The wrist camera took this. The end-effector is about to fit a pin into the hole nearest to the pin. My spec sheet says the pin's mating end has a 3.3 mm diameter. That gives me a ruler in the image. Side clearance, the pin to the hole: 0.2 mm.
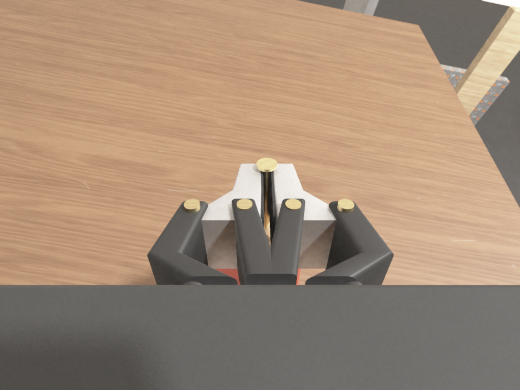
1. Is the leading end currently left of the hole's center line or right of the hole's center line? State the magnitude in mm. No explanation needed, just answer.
right, 0.2 mm

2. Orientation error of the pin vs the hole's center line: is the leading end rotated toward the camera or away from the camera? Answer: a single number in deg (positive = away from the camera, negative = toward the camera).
0

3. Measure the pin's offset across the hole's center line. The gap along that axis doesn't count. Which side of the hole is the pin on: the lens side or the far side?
the far side

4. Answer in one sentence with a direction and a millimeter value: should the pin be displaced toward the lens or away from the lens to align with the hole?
It should be displaced 0.9 mm toward the lens.

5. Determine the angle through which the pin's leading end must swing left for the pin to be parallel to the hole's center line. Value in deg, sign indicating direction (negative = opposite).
0

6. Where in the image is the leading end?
(265, 229)

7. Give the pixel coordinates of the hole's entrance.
(264, 239)

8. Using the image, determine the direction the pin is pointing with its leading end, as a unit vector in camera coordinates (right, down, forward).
[0.00, 0.77, 0.64]

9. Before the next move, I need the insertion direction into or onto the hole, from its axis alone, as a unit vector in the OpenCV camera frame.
[0.00, 0.77, 0.64]

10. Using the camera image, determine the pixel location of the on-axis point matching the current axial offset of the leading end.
(264, 230)

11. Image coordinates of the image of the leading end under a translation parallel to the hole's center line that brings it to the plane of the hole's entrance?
(265, 237)

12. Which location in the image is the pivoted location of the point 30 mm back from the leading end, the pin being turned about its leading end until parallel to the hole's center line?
(266, 167)
